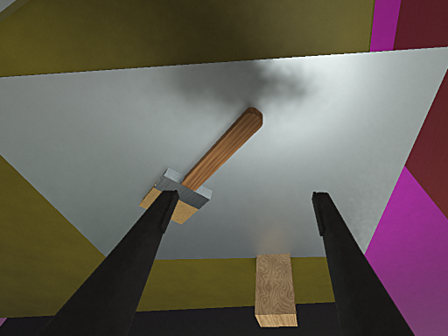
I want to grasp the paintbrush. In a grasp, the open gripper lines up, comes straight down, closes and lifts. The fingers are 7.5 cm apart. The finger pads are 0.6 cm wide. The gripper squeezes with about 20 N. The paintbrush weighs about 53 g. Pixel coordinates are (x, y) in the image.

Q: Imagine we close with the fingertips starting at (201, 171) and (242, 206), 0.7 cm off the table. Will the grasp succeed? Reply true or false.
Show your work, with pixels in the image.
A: Way in: a finger hits the paintbrush at (201, 172).
Answer: false
